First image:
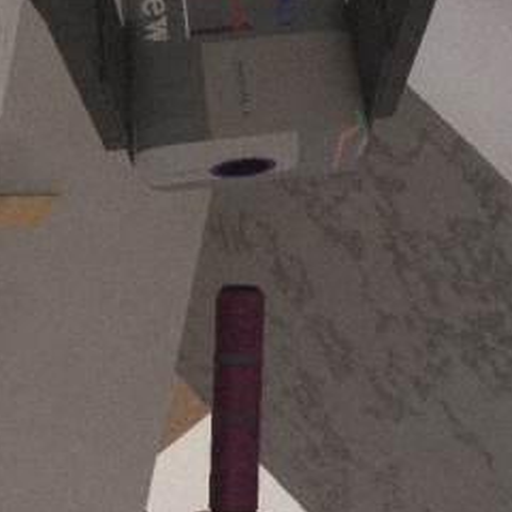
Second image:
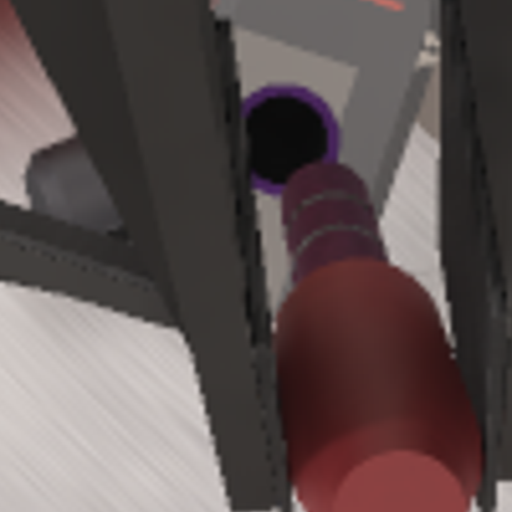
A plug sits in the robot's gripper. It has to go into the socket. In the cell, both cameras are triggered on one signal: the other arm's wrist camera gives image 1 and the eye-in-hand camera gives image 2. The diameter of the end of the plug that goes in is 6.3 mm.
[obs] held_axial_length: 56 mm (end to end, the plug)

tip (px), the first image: (240, 286)
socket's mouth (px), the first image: (243, 167)
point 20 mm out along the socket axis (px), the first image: (262, 319)
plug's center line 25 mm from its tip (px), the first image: (234, 477)
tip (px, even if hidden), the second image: (324, 200)
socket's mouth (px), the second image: (283, 140)
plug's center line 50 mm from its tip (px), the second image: (388, 469)
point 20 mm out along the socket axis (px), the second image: (287, 162)
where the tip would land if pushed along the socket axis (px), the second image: (318, 181)
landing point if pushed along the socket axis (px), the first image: (227, 177)
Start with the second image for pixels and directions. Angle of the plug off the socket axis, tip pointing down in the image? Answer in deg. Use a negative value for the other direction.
-10
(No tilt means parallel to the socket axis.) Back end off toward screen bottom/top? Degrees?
Toward screen bottom, 10°
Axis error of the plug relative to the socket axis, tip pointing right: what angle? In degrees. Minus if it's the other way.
-2
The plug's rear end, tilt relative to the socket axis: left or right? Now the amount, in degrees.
right, 2°
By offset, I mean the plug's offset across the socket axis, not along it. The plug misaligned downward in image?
Yes
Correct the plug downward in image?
No
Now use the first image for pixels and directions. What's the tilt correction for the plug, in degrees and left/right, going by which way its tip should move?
9° left
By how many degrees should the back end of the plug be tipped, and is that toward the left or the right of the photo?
9°, toward the right.
